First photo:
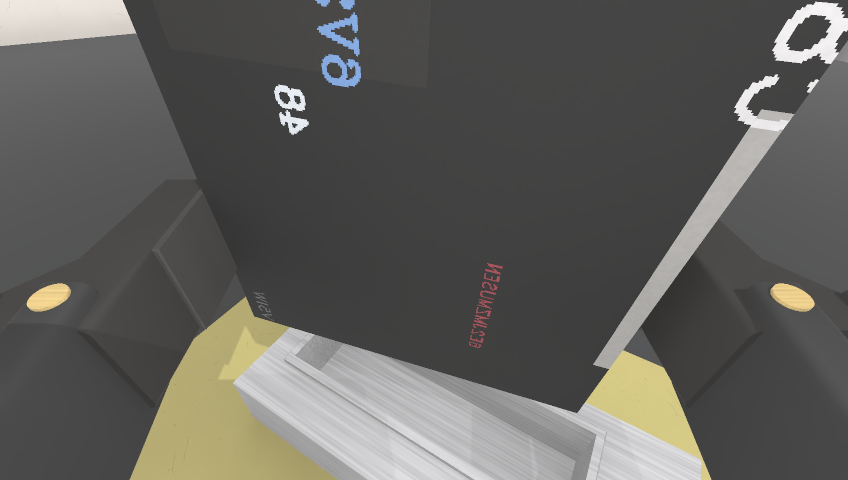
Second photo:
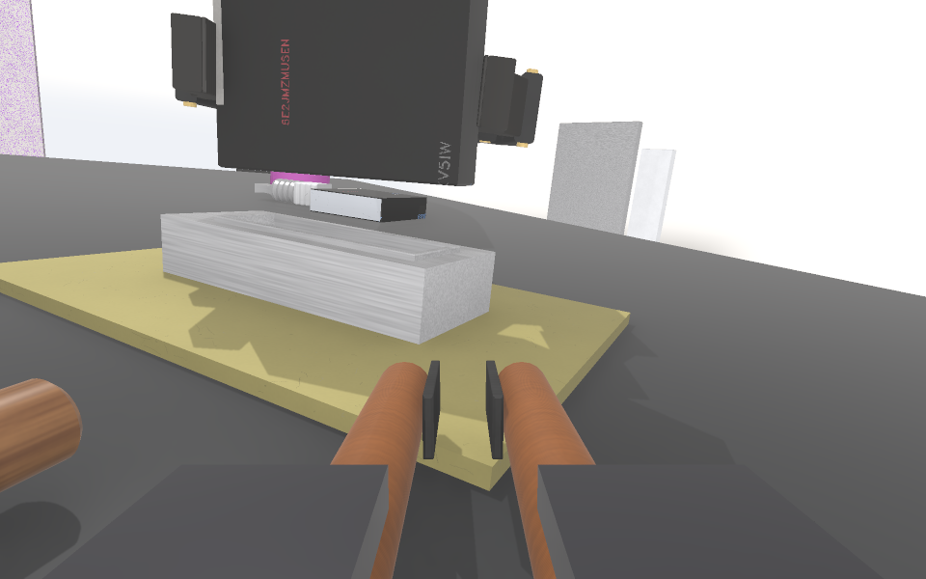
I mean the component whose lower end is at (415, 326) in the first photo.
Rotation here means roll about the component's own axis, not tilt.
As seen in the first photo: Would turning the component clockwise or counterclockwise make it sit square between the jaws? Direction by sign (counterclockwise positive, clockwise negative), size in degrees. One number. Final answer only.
17
